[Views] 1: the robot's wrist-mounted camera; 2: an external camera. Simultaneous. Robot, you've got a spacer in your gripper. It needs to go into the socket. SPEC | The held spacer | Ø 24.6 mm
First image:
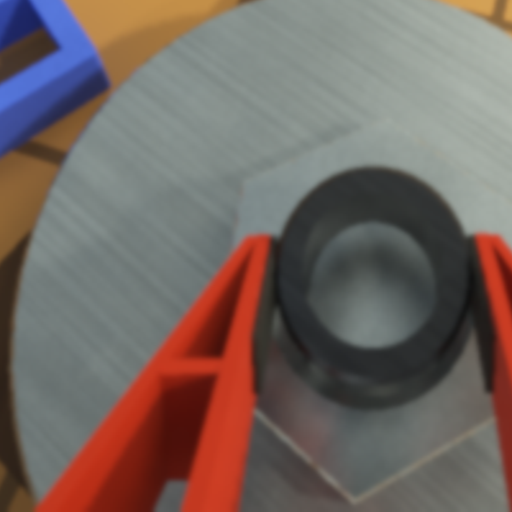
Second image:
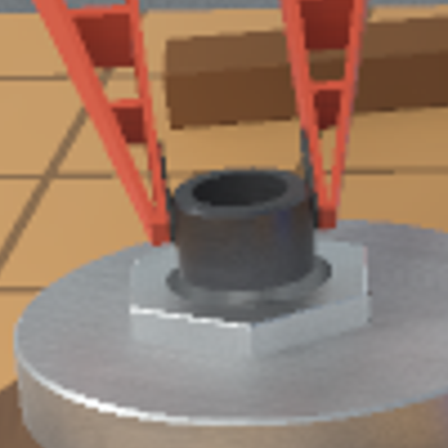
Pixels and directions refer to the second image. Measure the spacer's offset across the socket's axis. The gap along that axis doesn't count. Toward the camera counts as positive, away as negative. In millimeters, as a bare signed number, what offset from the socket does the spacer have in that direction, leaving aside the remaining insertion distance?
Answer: -1.1
